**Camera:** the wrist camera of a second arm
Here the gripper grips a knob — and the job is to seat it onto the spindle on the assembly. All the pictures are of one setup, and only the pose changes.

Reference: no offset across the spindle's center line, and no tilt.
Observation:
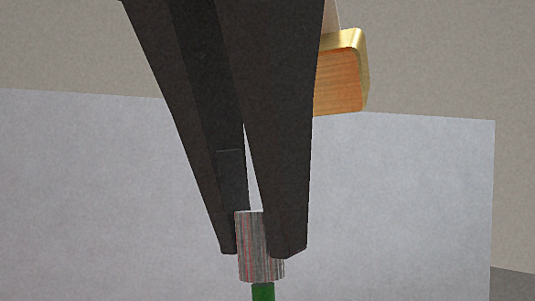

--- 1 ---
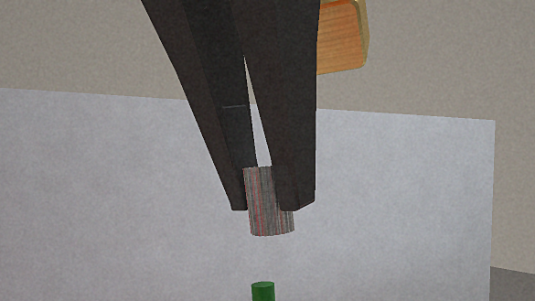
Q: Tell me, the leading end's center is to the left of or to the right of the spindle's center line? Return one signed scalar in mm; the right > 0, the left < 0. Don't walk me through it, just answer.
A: 4.3
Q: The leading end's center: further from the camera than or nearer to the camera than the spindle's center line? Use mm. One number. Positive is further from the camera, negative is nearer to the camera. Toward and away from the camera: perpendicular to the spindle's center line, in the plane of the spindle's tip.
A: 5.9
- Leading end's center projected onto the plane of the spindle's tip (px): x=275, y=278

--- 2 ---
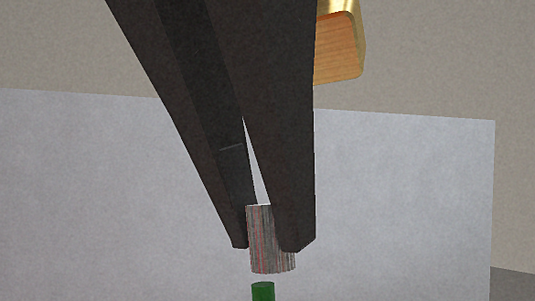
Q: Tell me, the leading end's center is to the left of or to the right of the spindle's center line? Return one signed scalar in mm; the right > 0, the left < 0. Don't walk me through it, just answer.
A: 3.8
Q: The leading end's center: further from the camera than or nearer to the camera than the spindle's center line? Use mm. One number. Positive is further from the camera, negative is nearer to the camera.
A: 2.8
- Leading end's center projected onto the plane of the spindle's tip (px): x=274, y=281

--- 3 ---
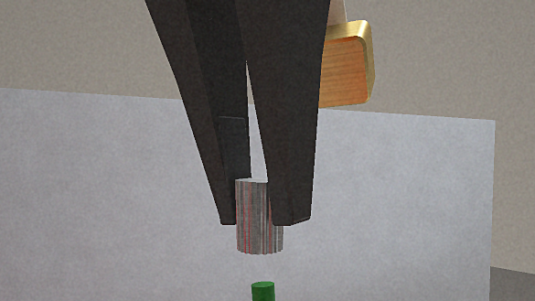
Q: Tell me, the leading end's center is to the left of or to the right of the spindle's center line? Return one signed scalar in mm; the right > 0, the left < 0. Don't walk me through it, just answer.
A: -0.1
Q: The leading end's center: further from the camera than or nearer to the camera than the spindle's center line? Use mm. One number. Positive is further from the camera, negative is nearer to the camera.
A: 0.0
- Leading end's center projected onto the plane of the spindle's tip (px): x=262, y=284
